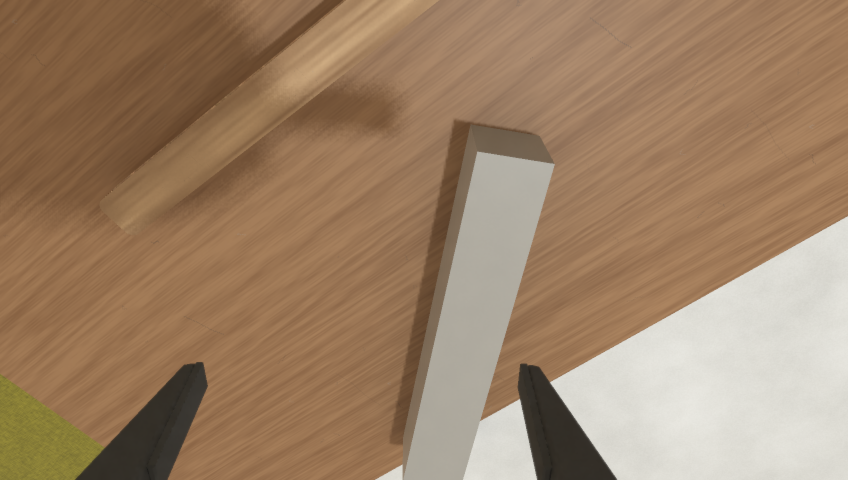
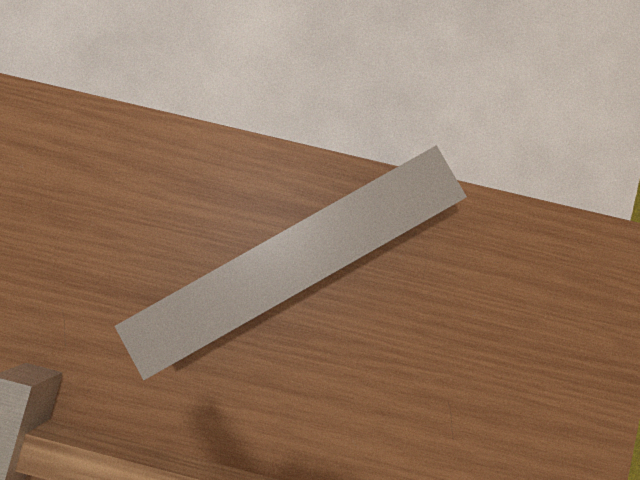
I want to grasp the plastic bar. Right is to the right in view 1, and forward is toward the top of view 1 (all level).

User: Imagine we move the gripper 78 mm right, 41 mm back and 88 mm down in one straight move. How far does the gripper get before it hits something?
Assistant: All the way

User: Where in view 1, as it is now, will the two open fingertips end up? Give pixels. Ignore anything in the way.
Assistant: (513, 299) and (688, 300)

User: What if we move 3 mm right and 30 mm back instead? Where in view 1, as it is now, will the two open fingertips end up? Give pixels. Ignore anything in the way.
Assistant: (240, 477) and (521, 477)

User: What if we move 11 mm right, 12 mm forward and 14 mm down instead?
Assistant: (269, 286) and (564, 288)
